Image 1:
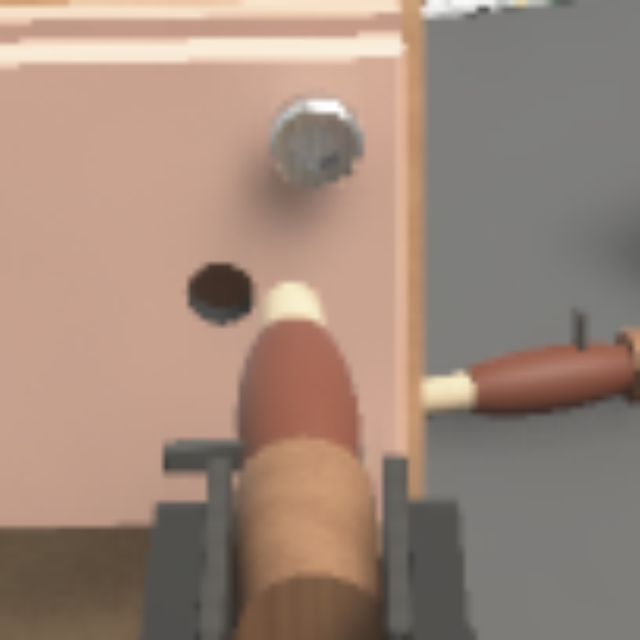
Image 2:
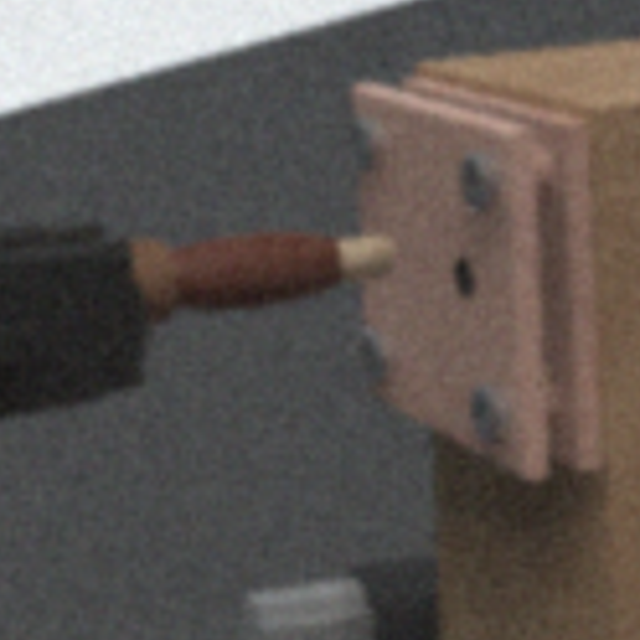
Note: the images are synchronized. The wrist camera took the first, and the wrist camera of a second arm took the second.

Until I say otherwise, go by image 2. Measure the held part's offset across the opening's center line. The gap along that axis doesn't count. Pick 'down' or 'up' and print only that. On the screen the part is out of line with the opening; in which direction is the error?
up
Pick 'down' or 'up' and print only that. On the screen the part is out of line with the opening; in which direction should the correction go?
down
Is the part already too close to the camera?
Yes
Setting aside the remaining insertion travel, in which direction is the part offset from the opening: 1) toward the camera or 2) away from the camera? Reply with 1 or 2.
1
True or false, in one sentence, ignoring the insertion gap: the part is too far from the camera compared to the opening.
False, it is not too far from the camera.
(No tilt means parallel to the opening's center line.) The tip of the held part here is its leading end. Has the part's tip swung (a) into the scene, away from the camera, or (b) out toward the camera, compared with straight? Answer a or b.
a
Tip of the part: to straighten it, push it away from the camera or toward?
Toward
